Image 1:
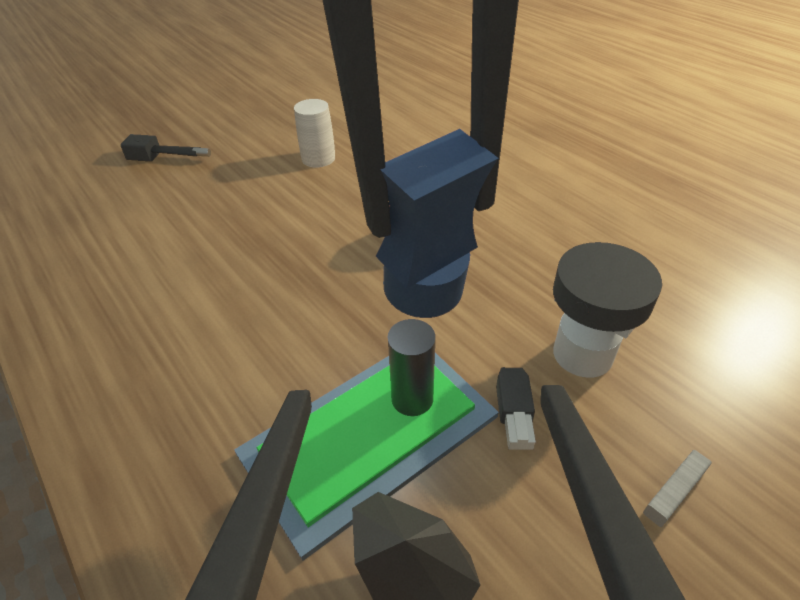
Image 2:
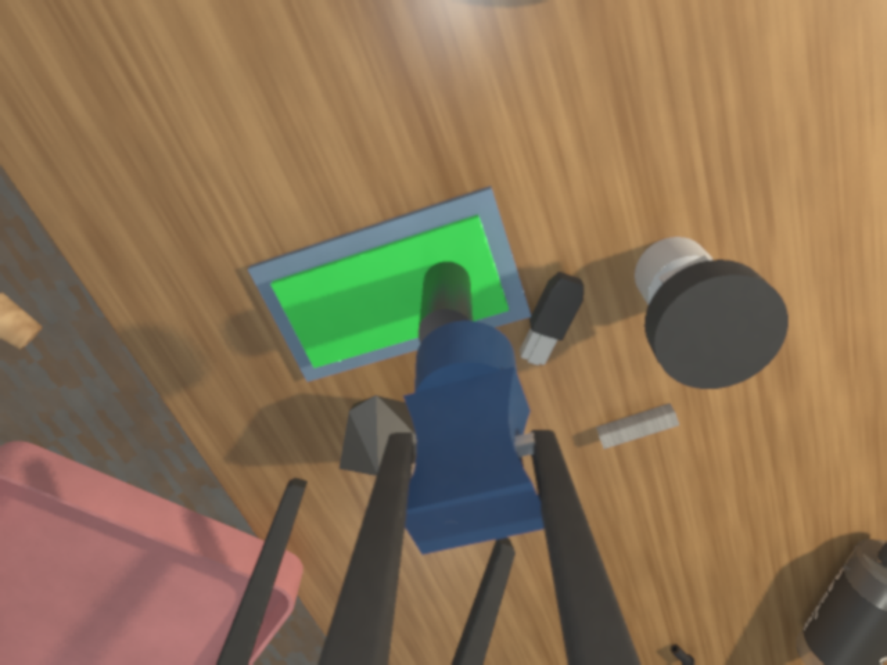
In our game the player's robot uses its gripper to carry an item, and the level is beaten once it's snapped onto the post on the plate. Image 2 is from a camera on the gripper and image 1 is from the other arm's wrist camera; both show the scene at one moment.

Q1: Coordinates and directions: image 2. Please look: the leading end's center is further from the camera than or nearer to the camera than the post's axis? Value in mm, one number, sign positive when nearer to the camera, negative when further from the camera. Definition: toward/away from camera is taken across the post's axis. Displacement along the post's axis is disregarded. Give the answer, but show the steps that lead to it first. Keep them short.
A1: Image 2: leading end at [465, 360], post at [445, 334]
Image 1: leading end at [423, 286], post at [411, 336]
Let g be the gap along the axis, d the offset away from image 2's camera, and s the offset to the right in image 2
s ≈ 6.6 mm
In image 2 it looks 8.4 mm out along the axis: 0.48 g + 0.88 d - 0.03 s = 8.4
In image 1 it looks 20.4 mm out along the axis: 0.66 g - 0.71 d + 0.25 s = 20.4
Solving: g = 24.5 mm, d = -3.6 mm
Final answer: 3.6

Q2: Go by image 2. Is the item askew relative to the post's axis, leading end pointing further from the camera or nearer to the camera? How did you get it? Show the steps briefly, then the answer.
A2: Leading end at [465, 360]
50 mm back along its center line: [471, 480]
If it were straight, that would be at [468, 460]
The difference has a component of 21.8 px further from the camera
At about 2.96 px/mm, that's 21.8 / 2.96 = 7.4 mm
Its rear end leans asin(7.4 / 50) = 9° that way, so its leading end points nearer to the camera
Final answer: Nearer

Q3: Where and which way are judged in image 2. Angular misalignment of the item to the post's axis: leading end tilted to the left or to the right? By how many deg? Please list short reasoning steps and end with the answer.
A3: Leading end at [465, 360]
50 mm back along its center line: [471, 480]
If it were straight, that would be at [468, 460]
The difference has a component of 3.8 px to the right
At about 3.82 px/mm, that's 3.8 / 3.82 = 1.0 mm
Its rear end leans asin(1.0 / 50) = 1° that way, so its leading end points to the left
Final answer: Left, 1°

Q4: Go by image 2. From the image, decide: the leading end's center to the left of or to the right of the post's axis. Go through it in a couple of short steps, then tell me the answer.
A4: Leading end at [465, 360], post at [445, 334]
Gap along the axis ≈ 24.4 mm
Pushed straight on, it lands at [463, 325]
Its miss has a component of 18.0 px to the right
Scale that way ≈ 2.75 px/mm
Offset = 18.0 / 2.75 = 6.5 mm
Final answer: Right
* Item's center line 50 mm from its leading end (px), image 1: [434, 192]
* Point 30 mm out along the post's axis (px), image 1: [410, 285]
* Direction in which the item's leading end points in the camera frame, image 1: [-0.04, 0.61, 0.79]
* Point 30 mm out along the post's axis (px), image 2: [444, 378]
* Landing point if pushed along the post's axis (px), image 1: [422, 326]
